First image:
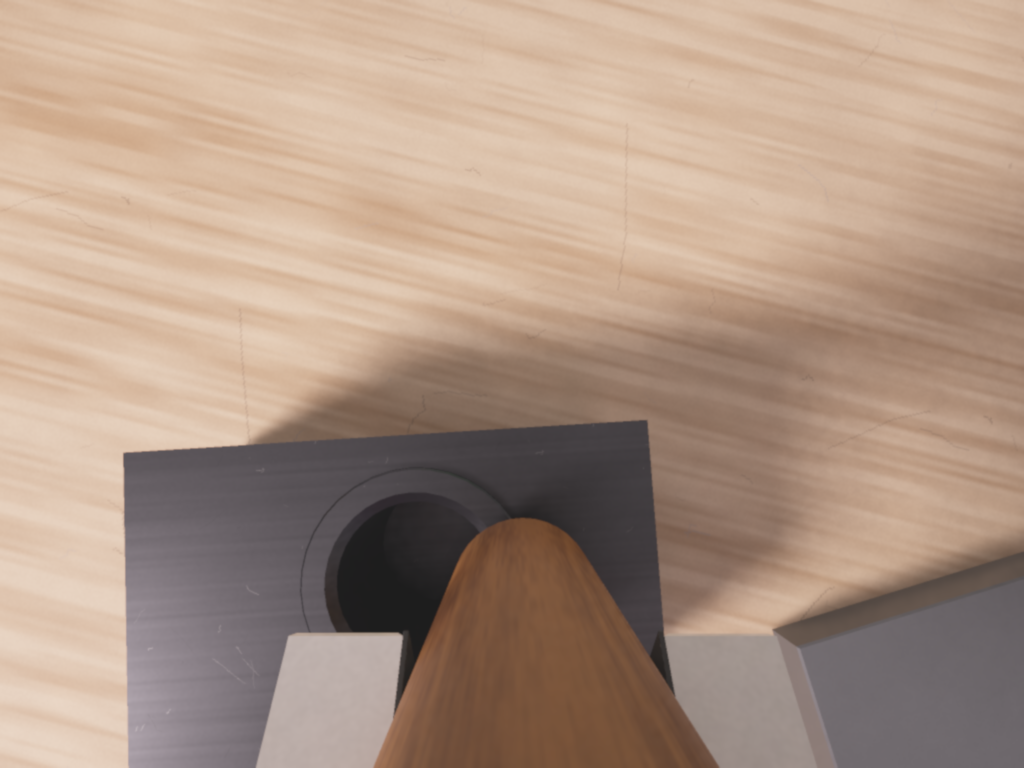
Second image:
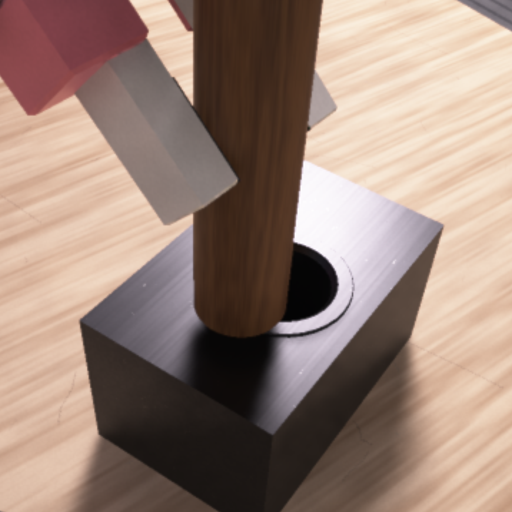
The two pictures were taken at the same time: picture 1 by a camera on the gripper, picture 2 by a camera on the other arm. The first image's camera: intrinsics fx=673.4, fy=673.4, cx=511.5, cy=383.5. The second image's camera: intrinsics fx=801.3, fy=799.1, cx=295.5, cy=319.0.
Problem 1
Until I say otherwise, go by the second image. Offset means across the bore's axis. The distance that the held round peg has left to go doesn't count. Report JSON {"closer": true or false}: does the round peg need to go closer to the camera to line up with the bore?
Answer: {"closer": false}
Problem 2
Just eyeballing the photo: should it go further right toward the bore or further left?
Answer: It should go further right.
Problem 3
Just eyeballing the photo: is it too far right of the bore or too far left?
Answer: It's too far left.
